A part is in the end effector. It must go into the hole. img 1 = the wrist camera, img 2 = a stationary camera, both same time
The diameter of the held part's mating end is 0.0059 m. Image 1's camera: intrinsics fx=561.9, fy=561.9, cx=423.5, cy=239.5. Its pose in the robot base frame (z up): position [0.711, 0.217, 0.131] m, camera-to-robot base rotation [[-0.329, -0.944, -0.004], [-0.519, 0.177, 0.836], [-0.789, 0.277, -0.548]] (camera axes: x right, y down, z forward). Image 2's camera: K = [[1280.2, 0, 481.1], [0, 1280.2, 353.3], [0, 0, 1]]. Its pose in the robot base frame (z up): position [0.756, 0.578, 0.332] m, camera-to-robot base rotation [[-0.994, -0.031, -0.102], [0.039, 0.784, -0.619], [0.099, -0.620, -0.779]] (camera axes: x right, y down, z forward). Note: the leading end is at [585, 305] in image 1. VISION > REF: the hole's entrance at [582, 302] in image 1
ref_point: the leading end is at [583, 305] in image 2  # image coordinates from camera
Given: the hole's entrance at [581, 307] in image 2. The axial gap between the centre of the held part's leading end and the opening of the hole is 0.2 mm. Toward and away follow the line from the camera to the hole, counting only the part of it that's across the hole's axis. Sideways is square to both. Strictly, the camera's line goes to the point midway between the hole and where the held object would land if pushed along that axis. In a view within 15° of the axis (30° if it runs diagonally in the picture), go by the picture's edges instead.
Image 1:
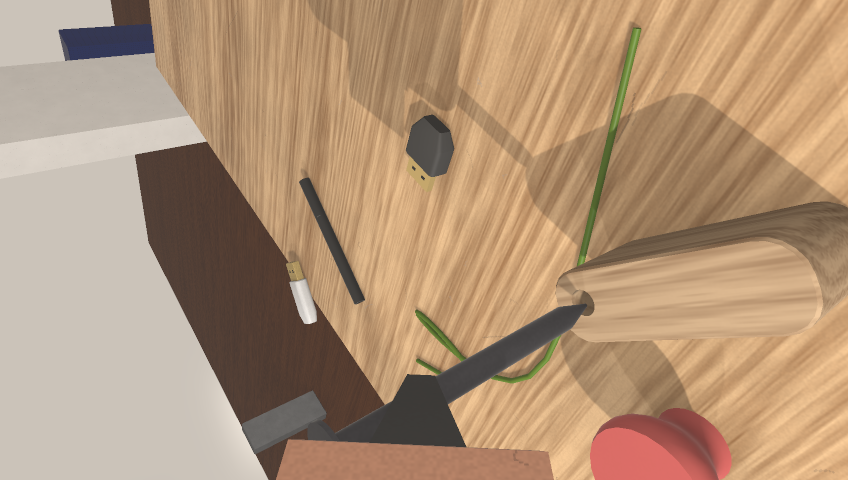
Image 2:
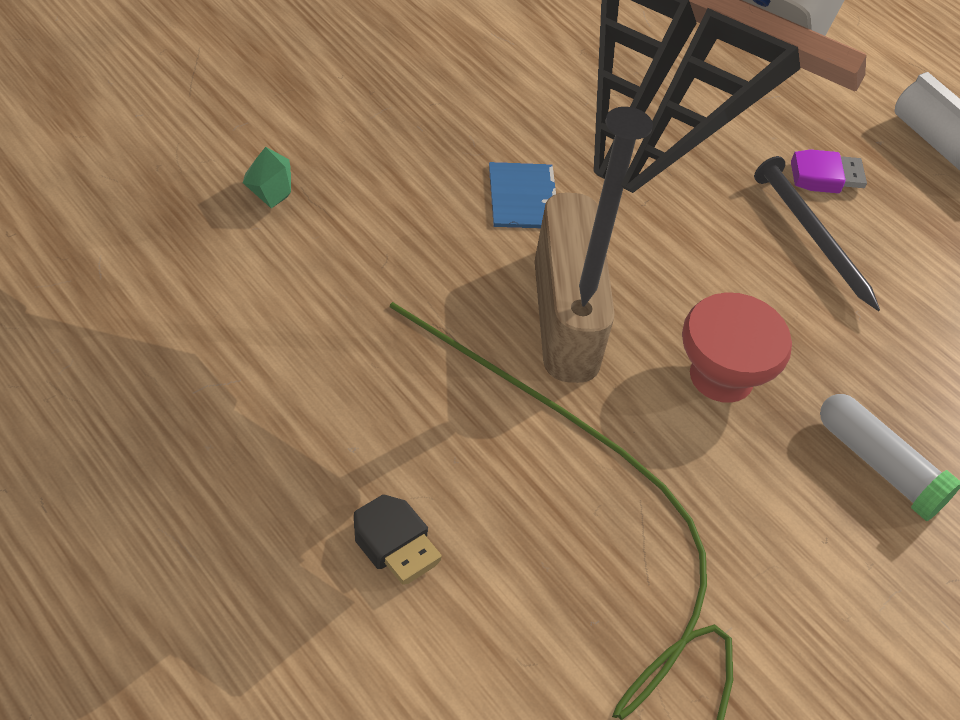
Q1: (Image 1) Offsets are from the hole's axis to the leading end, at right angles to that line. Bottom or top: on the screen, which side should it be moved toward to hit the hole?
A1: top
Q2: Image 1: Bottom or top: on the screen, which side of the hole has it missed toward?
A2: bottom
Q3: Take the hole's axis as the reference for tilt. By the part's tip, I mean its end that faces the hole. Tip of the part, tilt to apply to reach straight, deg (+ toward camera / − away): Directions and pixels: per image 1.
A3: 2°
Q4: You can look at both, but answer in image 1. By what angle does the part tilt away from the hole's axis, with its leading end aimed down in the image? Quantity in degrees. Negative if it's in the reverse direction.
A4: -1
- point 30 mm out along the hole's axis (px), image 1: [496, 349]
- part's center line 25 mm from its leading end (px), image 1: [518, 344]
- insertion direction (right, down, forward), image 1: [0.79, -0.28, 0.55]
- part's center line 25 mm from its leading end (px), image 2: [597, 249]
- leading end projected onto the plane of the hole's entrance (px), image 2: [583, 306]
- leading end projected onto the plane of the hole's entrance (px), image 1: [586, 305]
